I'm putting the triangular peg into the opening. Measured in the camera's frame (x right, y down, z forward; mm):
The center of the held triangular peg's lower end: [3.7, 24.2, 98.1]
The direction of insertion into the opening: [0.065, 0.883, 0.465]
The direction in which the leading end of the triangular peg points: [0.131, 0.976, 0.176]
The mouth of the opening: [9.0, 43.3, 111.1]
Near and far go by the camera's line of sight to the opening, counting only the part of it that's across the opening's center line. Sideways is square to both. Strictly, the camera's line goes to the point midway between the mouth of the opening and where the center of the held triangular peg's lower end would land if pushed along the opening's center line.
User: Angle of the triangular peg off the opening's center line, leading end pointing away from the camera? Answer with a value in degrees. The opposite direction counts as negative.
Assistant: -17

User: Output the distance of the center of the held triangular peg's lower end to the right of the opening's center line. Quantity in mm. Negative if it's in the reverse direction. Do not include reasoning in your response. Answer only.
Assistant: -3.7

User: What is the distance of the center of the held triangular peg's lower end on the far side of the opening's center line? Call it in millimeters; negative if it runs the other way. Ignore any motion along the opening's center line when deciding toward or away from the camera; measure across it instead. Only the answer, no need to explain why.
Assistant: -2.7

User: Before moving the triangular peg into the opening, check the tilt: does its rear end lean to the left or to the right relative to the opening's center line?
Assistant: left
